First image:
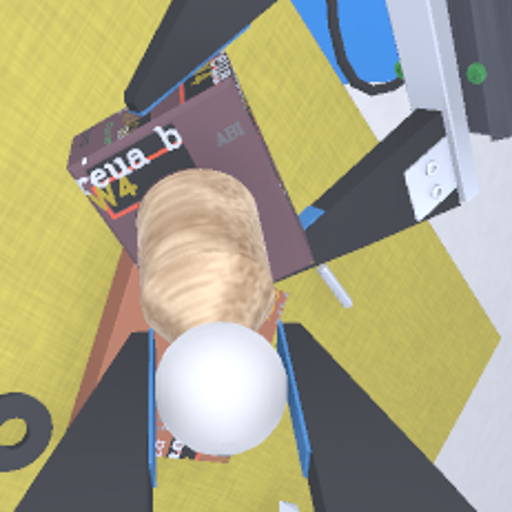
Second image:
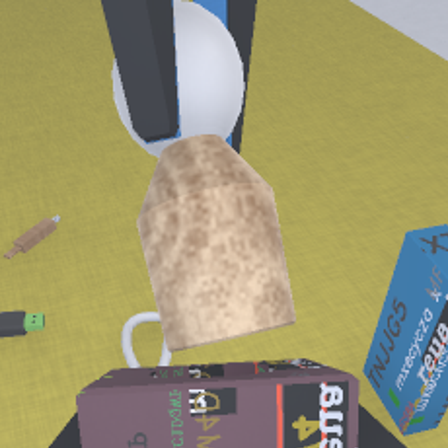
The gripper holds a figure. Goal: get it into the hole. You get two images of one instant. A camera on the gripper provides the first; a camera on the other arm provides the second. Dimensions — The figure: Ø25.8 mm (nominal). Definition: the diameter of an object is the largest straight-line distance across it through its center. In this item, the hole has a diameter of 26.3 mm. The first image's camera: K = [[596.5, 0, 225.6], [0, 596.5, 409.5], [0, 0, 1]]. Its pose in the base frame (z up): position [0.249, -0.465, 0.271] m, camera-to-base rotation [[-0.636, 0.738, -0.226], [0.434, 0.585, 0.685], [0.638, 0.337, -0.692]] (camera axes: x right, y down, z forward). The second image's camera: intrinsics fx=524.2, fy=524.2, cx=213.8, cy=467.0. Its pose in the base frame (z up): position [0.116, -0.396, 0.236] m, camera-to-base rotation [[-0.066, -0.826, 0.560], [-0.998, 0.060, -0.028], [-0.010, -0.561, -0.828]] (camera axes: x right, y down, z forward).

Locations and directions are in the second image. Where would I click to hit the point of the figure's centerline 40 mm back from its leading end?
[184, 113]
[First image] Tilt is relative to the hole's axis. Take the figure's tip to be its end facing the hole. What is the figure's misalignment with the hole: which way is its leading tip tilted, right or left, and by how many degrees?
Left, 2 degrees
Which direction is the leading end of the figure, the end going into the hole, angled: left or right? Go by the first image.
left
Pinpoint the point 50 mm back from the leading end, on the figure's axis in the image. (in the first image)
[225, 417]
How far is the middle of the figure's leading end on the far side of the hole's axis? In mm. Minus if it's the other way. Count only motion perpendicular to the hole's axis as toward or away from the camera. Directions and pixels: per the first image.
-4.4
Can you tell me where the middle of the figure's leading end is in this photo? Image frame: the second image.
[231, 338]
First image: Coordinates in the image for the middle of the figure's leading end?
[197, 220]
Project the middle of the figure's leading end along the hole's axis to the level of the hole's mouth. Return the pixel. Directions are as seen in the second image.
[232, 370]
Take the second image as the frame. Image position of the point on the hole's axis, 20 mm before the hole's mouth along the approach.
[208, 266]
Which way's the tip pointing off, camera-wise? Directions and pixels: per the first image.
Toward the camera.
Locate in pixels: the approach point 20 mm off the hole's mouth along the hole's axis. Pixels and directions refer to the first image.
[198, 275]
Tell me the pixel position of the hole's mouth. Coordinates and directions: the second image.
[213, 370]
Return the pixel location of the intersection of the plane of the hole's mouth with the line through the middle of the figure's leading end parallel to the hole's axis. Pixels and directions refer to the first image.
[196, 206]
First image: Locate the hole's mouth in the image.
[194, 224]
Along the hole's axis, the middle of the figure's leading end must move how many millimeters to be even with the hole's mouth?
6.3 mm
